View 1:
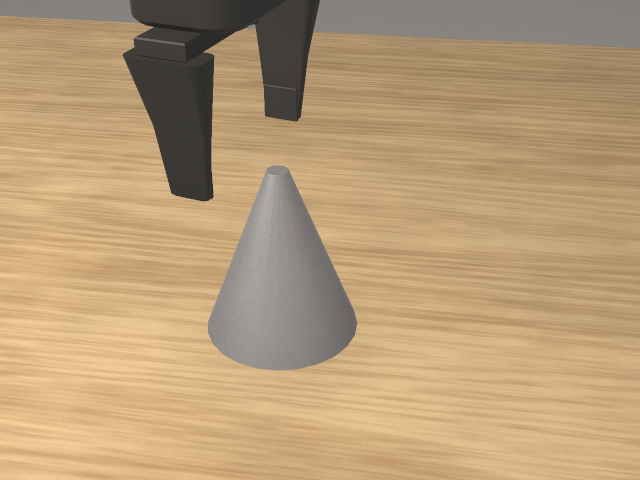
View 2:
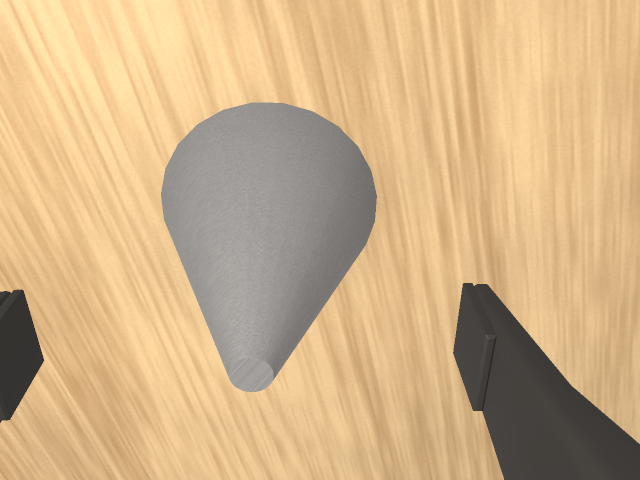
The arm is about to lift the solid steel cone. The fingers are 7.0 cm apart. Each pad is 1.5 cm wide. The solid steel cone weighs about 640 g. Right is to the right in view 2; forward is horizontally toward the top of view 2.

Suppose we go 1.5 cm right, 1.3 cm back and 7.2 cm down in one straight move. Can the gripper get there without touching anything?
No.
